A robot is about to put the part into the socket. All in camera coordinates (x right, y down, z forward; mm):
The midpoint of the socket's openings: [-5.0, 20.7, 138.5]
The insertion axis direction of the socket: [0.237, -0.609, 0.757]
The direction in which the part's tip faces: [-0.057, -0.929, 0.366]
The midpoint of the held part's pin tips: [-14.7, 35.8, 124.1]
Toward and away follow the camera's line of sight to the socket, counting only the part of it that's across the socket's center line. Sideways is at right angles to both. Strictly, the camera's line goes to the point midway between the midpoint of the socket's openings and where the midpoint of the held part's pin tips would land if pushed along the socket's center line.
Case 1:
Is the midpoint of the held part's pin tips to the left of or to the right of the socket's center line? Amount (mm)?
left, 4 mm
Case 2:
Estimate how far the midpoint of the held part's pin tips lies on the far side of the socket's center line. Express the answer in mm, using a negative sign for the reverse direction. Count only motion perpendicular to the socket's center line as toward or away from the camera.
4
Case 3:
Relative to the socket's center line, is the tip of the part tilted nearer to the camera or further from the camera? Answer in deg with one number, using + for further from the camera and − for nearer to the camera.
-26
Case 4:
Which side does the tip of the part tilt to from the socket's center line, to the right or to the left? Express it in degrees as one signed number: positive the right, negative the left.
-23
